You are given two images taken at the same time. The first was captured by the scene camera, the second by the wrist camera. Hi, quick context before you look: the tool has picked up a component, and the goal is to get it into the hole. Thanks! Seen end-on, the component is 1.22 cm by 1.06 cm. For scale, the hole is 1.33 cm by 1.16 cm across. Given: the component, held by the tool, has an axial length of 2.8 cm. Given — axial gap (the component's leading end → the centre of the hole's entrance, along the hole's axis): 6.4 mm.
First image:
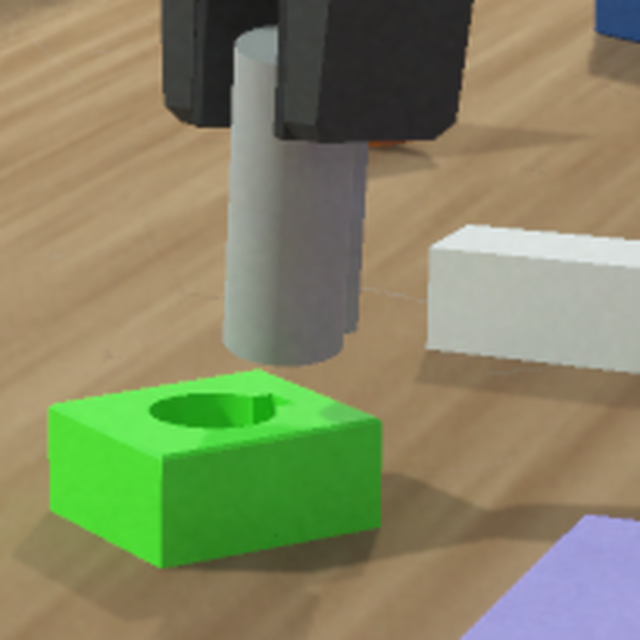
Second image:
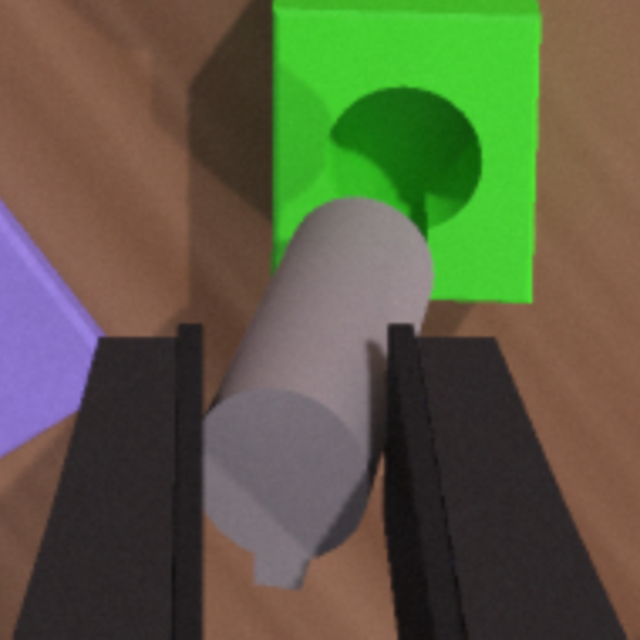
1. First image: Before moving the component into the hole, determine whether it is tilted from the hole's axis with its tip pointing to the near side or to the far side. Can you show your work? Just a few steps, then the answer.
Tip at (283, 341)
10 mm back along its center line: (288, 239)
If it were straight, that would be at (284, 232)
The difference has a component of 4.5 px to the near side
At about 2.6 px/mm, that's 4.5 / 2.6 = 1.7 mm
Its tail end leans asin(1.7 / 10) = 10° that way, so its tip points to the far side
So: Far side
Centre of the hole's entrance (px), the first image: (213, 410)
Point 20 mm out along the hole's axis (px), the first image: (214, 194)
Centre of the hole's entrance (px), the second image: (403, 159)
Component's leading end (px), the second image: (360, 267)
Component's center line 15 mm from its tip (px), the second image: (321, 367)
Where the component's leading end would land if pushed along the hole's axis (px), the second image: (360, 224)
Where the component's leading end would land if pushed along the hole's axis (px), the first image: (282, 410)
